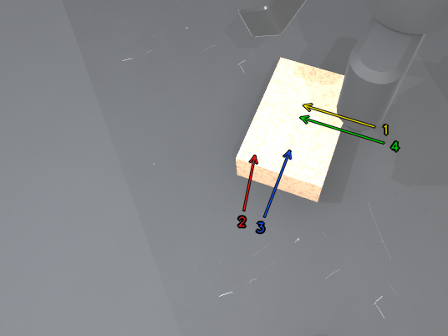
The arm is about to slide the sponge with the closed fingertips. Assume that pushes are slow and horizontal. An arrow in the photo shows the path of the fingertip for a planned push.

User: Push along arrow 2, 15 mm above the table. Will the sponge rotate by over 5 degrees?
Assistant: Yes
